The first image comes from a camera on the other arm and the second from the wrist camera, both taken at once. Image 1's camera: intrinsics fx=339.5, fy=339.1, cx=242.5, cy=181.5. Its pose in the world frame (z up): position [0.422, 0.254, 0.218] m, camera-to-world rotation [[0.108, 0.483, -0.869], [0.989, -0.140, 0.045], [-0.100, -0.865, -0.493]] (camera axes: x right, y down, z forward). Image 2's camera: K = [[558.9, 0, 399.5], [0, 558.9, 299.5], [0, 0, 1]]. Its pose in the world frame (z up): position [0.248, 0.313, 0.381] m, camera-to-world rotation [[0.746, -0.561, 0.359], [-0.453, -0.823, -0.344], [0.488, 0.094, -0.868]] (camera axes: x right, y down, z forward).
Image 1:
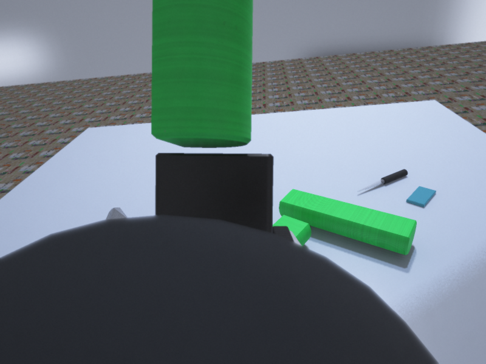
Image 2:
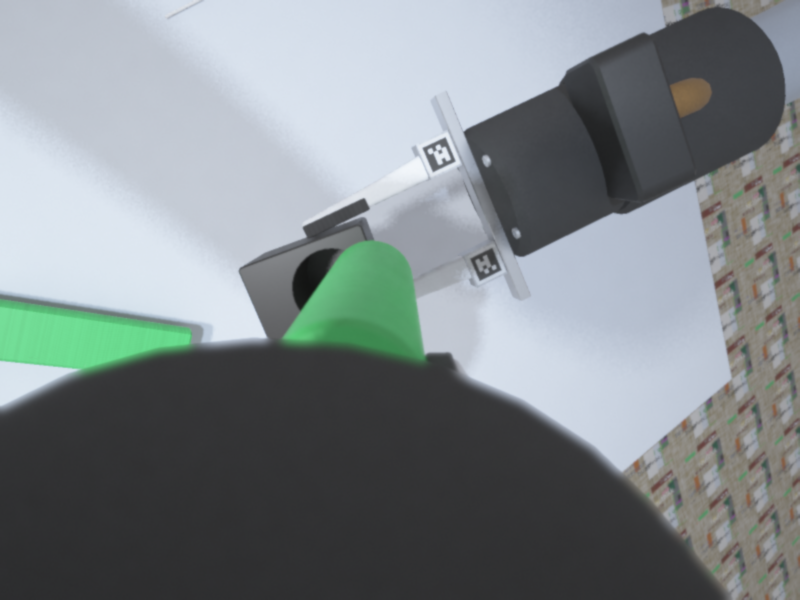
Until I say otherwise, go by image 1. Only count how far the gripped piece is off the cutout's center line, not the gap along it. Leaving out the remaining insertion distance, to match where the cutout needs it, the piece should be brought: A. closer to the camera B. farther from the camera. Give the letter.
B
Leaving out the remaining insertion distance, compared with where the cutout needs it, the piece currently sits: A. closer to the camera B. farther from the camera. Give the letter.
A
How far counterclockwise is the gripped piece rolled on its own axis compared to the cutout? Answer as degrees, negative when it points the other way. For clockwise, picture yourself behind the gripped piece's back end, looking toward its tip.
-2
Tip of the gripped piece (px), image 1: (197, 143)
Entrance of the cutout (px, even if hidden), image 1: (213, 156)
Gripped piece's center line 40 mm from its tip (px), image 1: (198, 11)
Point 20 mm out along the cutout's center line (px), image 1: (213, 99)
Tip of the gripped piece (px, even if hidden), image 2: (372, 280)
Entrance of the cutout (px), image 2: (332, 288)
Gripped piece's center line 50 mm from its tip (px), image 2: (365, 310)
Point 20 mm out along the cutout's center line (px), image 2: (327, 298)
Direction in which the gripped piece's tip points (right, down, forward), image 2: [-0.01, -0.22, 0.98]
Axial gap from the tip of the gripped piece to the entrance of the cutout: 3.1 mm
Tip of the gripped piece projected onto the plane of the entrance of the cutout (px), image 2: (372, 279)
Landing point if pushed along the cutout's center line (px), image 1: (197, 153)
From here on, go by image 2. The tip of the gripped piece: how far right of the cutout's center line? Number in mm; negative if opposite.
16.5
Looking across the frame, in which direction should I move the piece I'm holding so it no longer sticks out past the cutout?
To the left.
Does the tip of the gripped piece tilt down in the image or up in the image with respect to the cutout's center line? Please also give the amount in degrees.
0°
